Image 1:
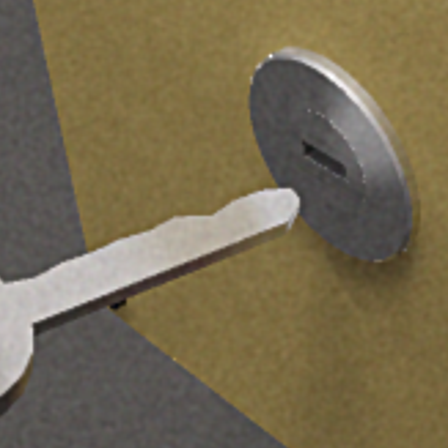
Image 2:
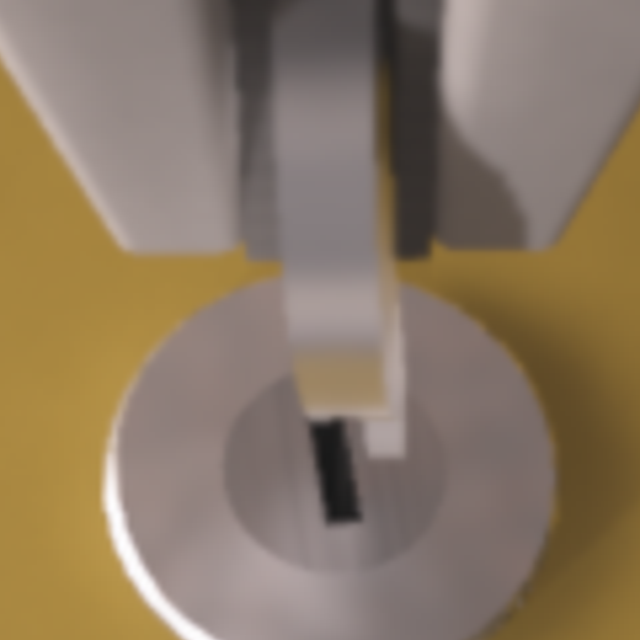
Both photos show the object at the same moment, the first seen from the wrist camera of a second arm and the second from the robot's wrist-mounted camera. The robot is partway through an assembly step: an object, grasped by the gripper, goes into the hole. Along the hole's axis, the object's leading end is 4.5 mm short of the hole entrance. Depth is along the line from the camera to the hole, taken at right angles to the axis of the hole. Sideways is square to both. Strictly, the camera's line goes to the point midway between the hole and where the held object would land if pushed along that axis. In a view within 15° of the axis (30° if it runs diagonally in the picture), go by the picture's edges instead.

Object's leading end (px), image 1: [294, 199]
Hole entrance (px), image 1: [324, 160]
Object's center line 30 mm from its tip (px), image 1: [35, 301]
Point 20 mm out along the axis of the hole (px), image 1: [178, 256]
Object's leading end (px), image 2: [388, 433]
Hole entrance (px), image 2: [334, 469]
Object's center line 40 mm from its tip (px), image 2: [346, 123]
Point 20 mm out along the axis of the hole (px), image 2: [354, 295]
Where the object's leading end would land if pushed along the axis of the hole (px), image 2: [382, 467]
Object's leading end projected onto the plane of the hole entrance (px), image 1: [325, 178]
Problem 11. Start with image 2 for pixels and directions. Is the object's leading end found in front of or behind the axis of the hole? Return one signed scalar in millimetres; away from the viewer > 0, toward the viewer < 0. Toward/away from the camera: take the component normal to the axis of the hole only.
+1
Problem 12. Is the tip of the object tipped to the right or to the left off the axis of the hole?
Right
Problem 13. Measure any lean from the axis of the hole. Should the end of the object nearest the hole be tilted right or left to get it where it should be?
left
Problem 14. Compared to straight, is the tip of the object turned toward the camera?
No
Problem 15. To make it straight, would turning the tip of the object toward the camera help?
Yes
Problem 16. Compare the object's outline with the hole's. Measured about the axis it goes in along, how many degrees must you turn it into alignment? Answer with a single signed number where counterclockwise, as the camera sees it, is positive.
+9 degrees
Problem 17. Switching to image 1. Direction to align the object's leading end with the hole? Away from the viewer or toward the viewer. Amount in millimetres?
Toward, 2 mm
